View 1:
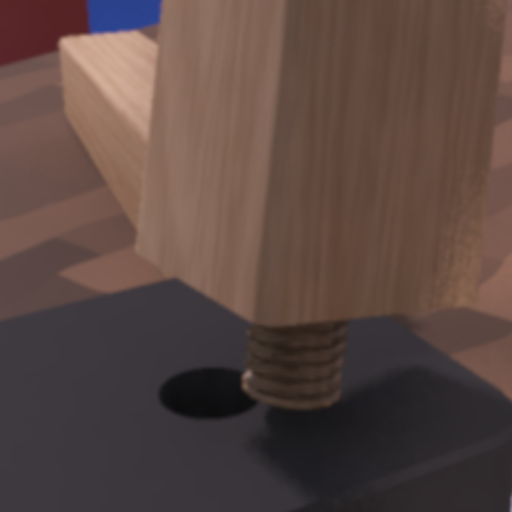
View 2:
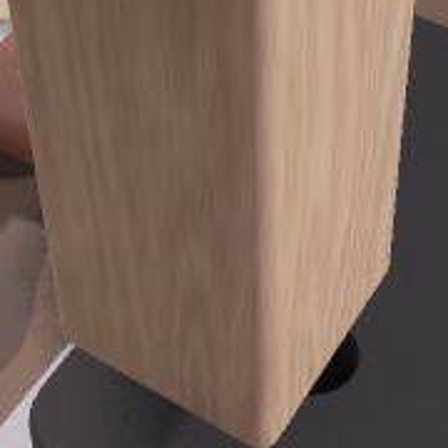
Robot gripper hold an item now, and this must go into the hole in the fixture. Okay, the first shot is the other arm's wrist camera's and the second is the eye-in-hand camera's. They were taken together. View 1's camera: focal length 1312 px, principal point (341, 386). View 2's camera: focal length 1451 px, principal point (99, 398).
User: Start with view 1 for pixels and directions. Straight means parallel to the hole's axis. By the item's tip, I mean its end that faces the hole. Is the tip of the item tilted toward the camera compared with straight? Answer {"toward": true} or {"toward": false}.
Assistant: {"toward": true}

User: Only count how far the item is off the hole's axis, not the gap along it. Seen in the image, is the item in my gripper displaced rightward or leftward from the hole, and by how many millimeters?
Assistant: Rightward, 8.0 mm

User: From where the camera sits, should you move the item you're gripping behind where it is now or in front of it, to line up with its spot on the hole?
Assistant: Behind

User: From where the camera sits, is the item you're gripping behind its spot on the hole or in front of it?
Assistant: In front

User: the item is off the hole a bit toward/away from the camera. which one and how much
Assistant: toward, 3.9 mm

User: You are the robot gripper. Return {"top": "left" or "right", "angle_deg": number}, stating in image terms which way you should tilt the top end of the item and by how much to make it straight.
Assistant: {"top": "left", "angle_deg": 6}
